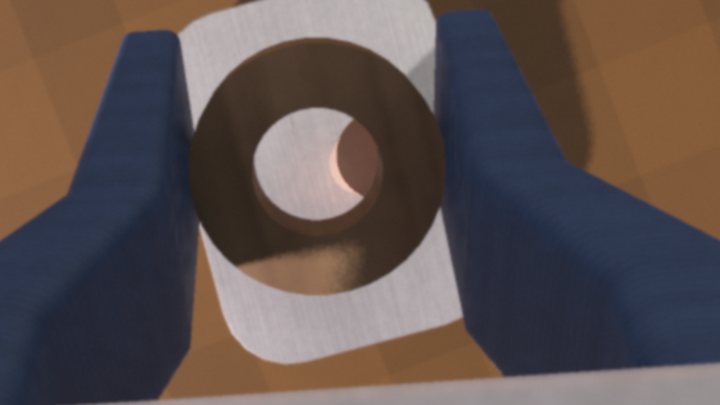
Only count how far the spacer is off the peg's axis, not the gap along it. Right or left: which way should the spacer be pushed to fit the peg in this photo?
It should be pushed to the right.

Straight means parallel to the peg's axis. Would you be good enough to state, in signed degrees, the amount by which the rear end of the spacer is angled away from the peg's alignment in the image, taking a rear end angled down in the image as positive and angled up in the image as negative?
+12°

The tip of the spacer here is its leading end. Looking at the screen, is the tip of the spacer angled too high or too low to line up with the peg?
Too high

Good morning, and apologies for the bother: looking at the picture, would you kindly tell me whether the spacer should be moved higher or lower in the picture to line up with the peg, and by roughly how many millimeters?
Higher, by 1 mm

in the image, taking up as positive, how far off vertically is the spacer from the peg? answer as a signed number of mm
-1 mm

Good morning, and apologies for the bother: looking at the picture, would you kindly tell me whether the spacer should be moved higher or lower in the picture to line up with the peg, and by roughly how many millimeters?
Higher, by 1 mm
